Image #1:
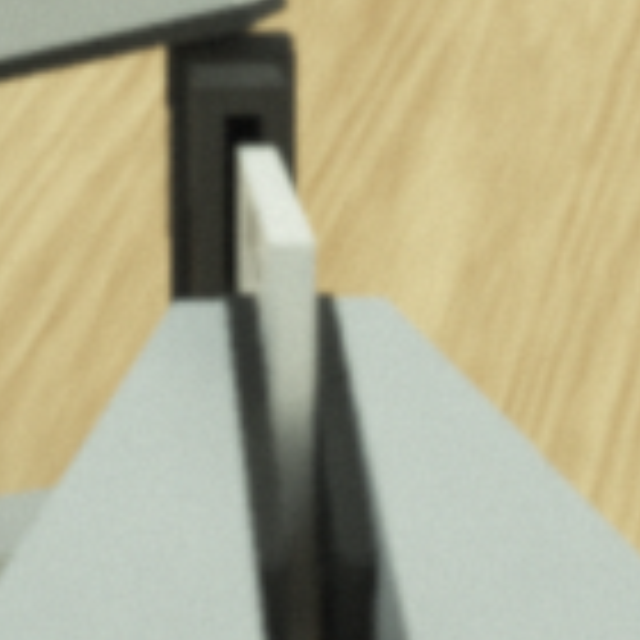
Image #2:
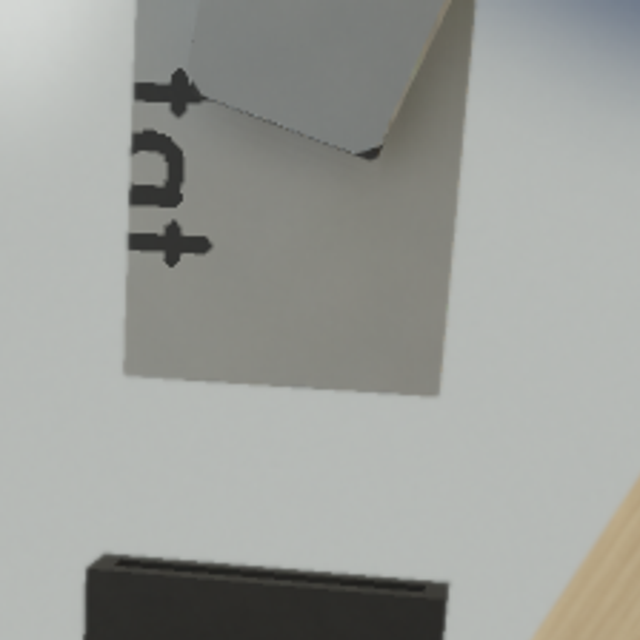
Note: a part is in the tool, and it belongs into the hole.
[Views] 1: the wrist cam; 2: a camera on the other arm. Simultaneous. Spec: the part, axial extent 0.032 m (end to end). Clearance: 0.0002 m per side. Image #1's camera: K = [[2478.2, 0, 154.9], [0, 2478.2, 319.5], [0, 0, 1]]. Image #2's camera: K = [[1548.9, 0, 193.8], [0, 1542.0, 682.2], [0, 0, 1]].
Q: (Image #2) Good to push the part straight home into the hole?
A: Yes. It's lined up and straight, so slide it straight in.
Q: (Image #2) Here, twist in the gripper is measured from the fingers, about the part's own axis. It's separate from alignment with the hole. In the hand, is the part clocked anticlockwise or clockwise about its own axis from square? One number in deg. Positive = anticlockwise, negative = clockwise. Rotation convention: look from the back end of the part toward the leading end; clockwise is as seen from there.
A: 0
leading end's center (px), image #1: (258, 344)
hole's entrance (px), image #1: (244, 296)
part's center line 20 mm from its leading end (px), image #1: (278, 426)
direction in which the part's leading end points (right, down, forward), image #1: [-0.01, -0.21, 0.98]
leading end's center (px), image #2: (280, 385)
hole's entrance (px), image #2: (268, 575)
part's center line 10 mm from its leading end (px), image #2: (288, 249)
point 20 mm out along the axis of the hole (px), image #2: (284, 315)
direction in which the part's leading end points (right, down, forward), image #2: [-0.05, 0.96, 0.29]
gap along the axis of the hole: 14.8 mm
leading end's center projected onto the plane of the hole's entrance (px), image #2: (268, 575)
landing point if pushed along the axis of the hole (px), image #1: (245, 296)
